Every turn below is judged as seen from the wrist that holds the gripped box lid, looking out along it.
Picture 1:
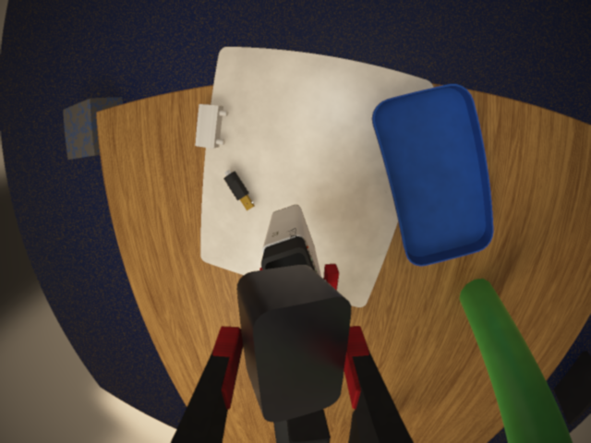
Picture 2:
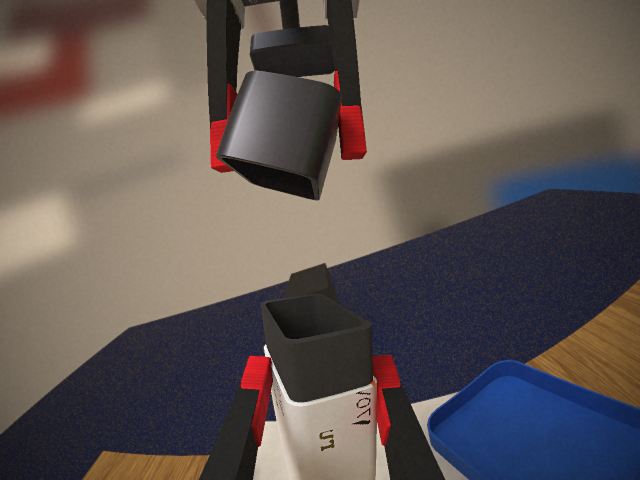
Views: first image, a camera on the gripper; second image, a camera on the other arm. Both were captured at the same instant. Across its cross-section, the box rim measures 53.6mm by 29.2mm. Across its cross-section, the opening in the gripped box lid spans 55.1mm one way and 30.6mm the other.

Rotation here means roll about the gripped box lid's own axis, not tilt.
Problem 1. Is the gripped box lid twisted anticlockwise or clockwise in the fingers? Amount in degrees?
Anticlockwise, 1°
